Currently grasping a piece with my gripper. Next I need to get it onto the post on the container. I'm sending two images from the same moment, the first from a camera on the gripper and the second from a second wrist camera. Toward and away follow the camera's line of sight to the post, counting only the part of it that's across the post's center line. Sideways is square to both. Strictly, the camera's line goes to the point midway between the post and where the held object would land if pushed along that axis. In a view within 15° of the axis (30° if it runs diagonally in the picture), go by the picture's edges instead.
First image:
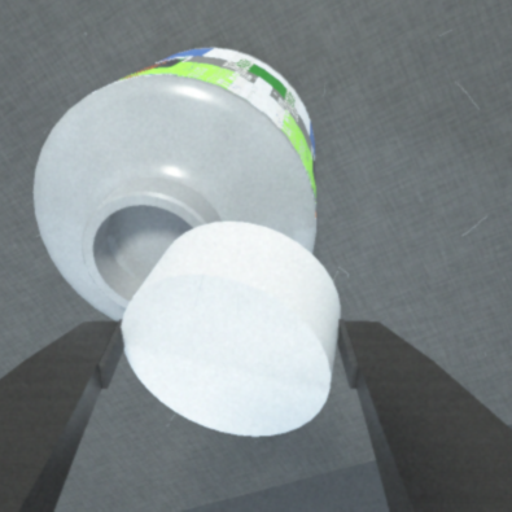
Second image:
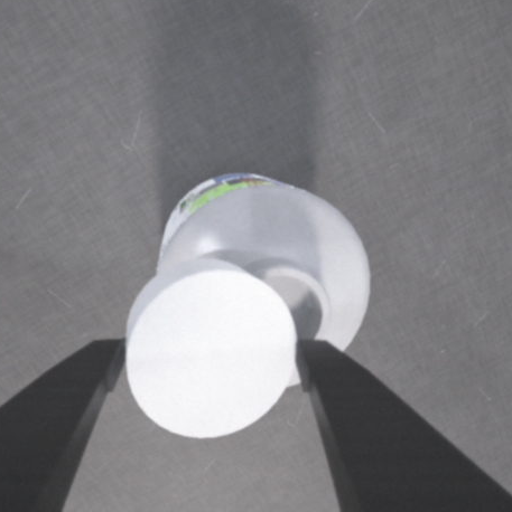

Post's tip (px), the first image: [149, 258]
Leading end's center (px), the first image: [246, 301]
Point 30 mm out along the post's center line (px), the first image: [102, 338]
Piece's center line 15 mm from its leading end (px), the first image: [225, 351]
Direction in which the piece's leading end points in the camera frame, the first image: [0.25, -0.48, 0.84]
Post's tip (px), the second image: [278, 318]
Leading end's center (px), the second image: [201, 330]
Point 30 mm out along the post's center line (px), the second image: [308, 370]
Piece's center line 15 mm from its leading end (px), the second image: [213, 351]
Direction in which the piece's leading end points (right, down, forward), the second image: [-0.25, -0.13, 0.96]
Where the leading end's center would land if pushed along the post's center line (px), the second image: [200, 314]
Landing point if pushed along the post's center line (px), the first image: [251, 274]
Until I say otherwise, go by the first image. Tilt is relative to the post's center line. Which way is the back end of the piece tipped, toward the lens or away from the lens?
Away from the lens
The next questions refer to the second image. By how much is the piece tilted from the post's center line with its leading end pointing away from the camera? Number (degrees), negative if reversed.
3
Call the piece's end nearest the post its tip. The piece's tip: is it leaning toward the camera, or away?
away
